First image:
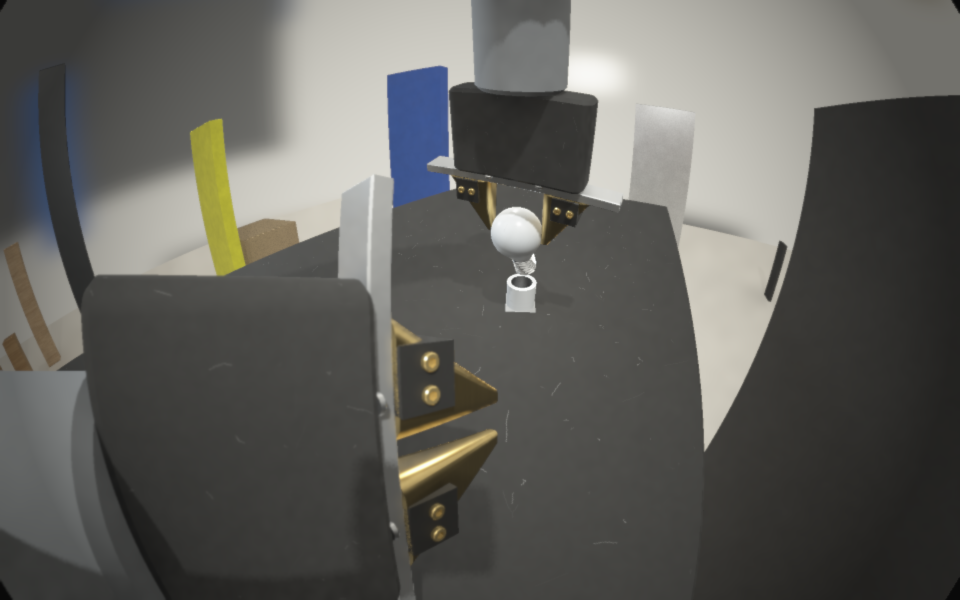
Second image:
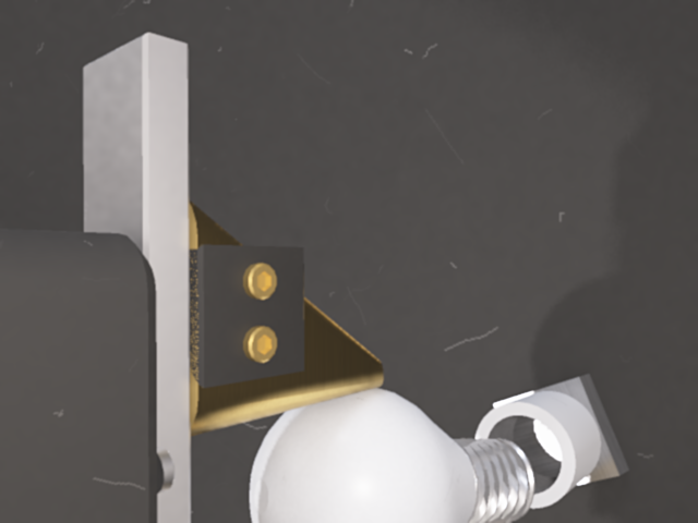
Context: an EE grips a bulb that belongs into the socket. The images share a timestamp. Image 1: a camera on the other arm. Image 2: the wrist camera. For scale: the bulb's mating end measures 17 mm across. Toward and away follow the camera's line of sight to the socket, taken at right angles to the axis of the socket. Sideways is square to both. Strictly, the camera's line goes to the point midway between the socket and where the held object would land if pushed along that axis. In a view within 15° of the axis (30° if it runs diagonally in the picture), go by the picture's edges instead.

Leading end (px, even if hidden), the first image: (525, 267)
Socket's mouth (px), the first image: (521, 281)
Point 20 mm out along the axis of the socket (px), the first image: (523, 260)
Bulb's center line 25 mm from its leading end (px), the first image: (520, 246)
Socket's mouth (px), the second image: (522, 454)
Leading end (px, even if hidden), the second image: (505, 479)
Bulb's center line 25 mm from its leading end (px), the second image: (413, 485)
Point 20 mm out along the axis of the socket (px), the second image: (486, 474)
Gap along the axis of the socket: 13.4 mm
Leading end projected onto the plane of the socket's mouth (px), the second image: (527, 465)
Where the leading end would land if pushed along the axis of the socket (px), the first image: (524, 281)

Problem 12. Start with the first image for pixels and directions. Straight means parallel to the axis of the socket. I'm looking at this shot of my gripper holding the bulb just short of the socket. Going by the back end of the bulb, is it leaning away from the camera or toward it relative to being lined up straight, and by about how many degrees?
Toward the camera, 18°

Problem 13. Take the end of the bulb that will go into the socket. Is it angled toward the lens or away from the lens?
Away from the lens

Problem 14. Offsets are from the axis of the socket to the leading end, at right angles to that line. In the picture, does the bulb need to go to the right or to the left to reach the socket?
It needs to go to the left.

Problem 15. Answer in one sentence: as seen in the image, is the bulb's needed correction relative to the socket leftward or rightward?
Its needed correction is leftward.

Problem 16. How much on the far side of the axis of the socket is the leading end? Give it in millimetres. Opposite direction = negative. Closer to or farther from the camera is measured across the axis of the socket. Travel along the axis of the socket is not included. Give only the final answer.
0.5

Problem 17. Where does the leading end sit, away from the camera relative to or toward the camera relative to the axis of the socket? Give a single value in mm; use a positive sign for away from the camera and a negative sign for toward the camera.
0.5

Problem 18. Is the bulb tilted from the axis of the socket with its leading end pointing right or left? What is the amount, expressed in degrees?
12° right

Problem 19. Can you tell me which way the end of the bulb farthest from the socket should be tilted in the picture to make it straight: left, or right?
Right
